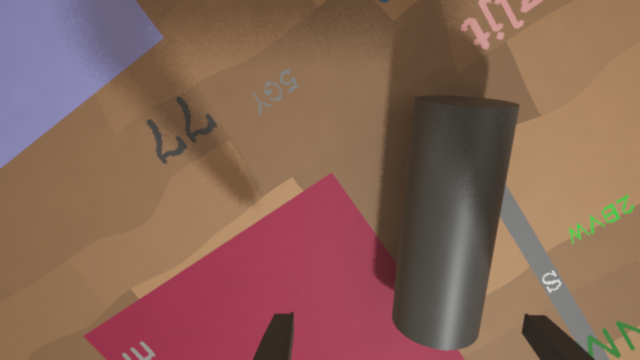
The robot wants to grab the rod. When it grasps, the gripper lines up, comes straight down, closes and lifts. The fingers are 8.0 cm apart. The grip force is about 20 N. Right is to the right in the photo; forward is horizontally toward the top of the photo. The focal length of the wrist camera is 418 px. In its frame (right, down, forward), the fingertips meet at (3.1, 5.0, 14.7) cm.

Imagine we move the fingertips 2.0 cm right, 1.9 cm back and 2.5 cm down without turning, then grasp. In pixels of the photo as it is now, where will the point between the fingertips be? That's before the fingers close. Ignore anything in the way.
(442, 324)

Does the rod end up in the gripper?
Yes.

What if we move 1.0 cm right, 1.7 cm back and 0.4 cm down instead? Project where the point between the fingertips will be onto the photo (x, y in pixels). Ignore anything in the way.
(430, 353)

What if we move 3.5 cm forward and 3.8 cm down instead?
(396, 192)

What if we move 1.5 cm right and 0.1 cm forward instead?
(451, 320)

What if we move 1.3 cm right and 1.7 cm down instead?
(431, 294)

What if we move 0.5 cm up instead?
(410, 331)

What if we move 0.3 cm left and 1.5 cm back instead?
(396, 356)

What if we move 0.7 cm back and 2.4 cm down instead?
(396, 300)
